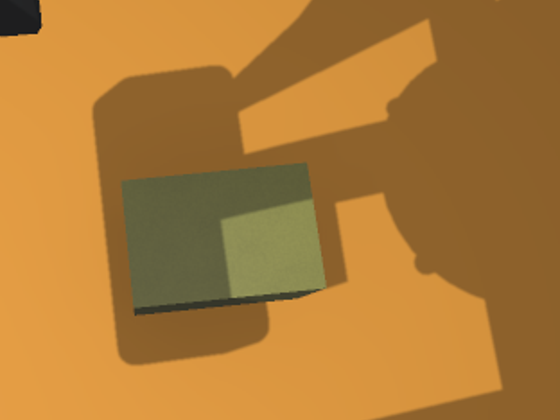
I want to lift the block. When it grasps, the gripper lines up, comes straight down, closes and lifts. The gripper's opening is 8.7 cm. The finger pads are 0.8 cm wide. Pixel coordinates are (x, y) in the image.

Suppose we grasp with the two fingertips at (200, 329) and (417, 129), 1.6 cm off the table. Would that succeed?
No
